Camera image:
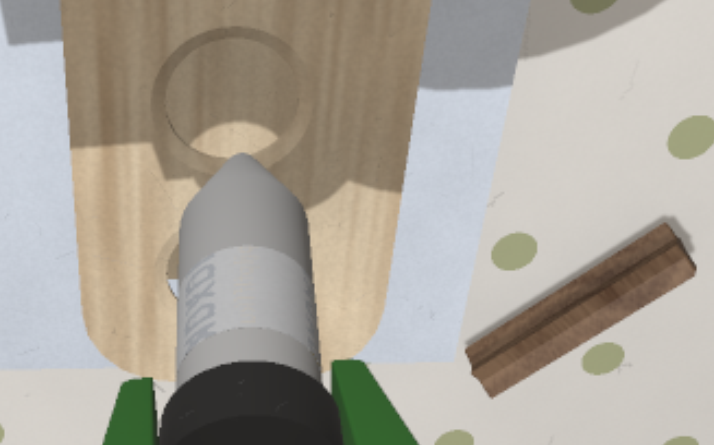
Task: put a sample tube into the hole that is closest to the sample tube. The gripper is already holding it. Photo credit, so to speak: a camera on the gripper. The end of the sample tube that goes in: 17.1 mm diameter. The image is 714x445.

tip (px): (241, 166)
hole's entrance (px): (232, 104)
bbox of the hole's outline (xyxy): [165, 41, 299, 163]
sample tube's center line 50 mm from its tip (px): (249, 411)
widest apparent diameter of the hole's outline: 134 px
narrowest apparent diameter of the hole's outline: 121 px
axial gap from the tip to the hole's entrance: 1.5 mm
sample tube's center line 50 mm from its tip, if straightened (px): (269, 411)
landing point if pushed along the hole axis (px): (241, 160)
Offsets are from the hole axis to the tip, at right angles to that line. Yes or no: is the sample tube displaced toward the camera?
No
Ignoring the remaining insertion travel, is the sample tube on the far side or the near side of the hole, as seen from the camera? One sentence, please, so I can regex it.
It is on the far side.
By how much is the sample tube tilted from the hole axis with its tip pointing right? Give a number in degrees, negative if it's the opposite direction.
2.5
